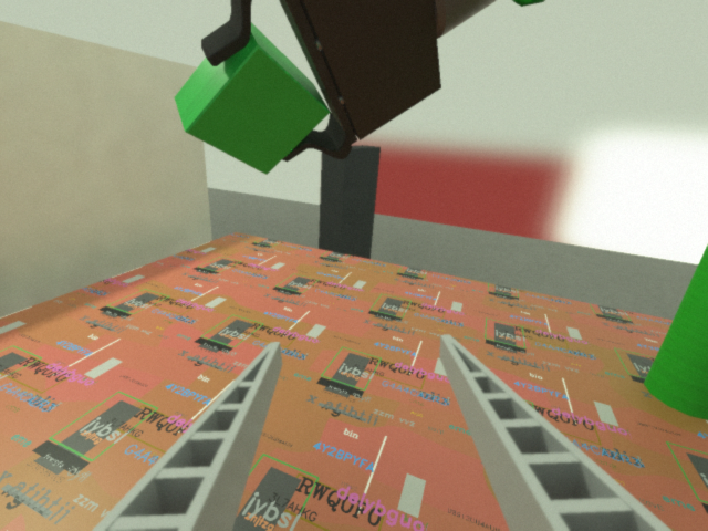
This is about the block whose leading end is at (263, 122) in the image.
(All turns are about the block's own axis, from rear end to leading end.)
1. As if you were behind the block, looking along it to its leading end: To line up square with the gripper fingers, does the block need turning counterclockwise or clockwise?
counterclockwise

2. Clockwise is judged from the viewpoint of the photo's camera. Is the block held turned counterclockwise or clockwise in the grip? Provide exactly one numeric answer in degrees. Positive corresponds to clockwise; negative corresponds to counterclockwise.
-17

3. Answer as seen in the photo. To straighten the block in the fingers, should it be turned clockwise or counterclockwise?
clockwise
